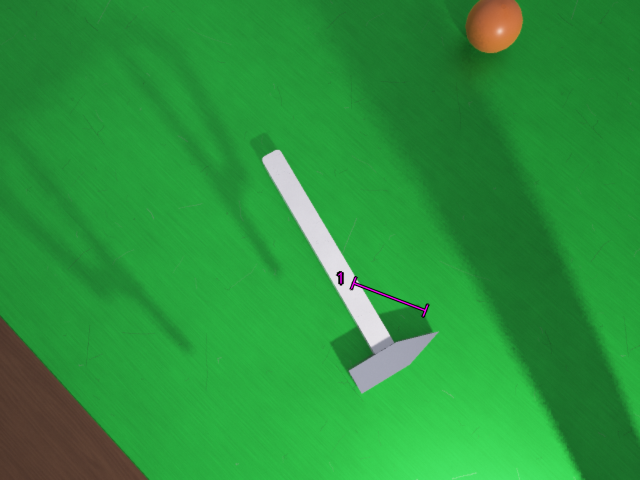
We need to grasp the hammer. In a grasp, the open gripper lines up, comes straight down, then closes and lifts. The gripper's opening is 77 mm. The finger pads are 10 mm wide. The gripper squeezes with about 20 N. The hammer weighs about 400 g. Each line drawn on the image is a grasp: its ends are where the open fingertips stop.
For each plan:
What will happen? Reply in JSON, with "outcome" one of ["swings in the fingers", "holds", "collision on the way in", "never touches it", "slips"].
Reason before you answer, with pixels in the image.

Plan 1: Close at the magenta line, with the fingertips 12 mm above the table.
Open fingertips: [353, 283] and [425, 310]
Way in: a finger hits the hammer at [349, 275].
Answer: {"outcome": "collision on the way in"}
